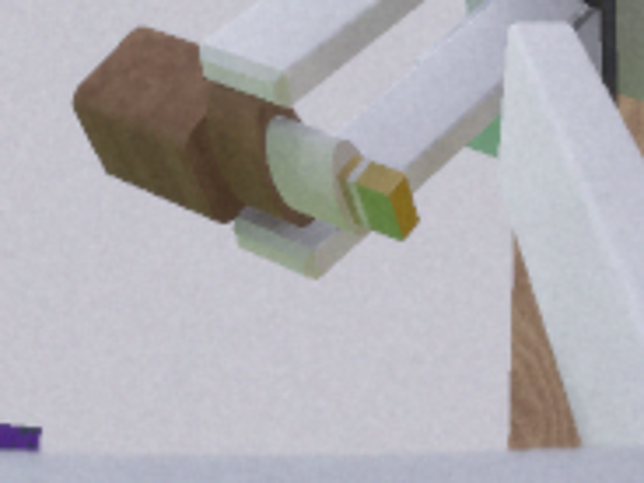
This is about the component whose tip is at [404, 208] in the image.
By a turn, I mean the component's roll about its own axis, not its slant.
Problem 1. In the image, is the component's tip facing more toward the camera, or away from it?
toward

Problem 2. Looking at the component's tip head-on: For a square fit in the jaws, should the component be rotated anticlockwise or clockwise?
clockwise
